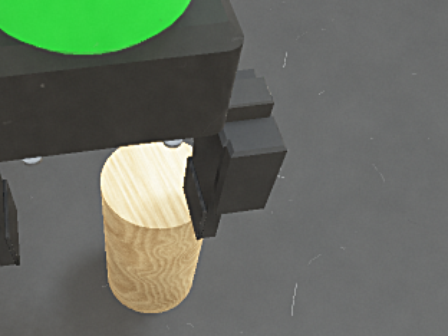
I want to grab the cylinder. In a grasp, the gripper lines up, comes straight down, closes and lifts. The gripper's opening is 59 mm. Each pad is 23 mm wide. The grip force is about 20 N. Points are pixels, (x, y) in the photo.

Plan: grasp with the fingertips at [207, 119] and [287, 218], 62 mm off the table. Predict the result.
The fingers miss it, and close on air.
